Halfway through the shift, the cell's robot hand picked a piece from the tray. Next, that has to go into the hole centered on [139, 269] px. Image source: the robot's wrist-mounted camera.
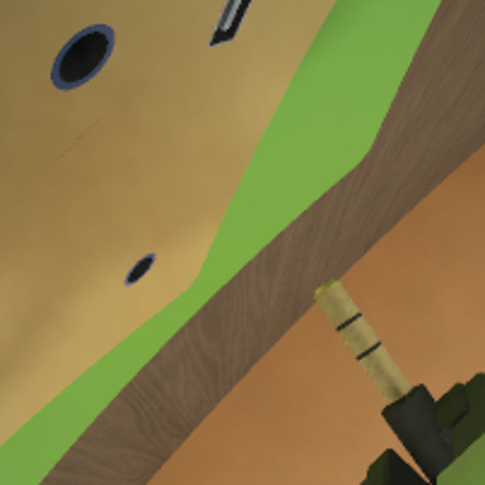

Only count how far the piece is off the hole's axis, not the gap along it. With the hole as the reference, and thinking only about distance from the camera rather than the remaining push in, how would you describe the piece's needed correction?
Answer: Closer to the camera
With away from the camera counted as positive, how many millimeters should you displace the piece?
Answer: -10.7 mm
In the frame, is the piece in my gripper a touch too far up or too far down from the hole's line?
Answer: up
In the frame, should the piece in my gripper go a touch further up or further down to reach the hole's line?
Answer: down
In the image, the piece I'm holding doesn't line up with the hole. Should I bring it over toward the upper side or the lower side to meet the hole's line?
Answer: lower
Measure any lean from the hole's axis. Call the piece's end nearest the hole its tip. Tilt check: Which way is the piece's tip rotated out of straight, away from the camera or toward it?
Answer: The tip is rotated 6° toward the camera.
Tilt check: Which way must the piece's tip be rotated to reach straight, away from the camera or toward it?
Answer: The tip must be rotated 6° away from the camera.
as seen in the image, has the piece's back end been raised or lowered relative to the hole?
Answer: it's been lowered.
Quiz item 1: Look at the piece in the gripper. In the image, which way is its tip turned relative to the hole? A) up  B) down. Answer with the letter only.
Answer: A
